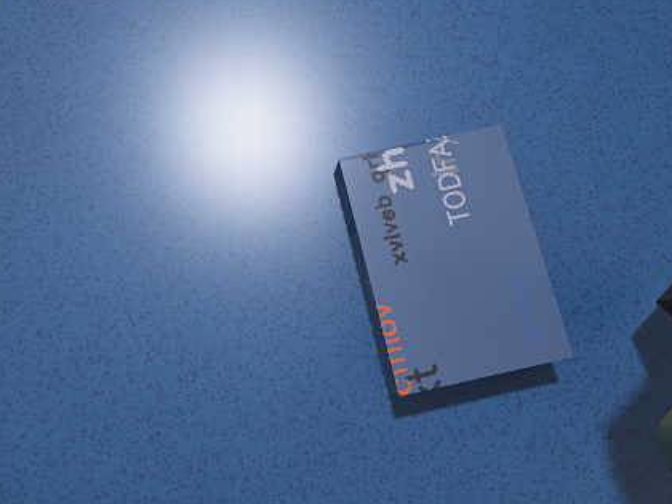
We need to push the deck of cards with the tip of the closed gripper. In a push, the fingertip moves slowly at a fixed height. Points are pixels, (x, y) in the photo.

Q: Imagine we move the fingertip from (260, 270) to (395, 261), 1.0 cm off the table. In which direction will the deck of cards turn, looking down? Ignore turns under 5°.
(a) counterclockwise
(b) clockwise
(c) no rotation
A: c
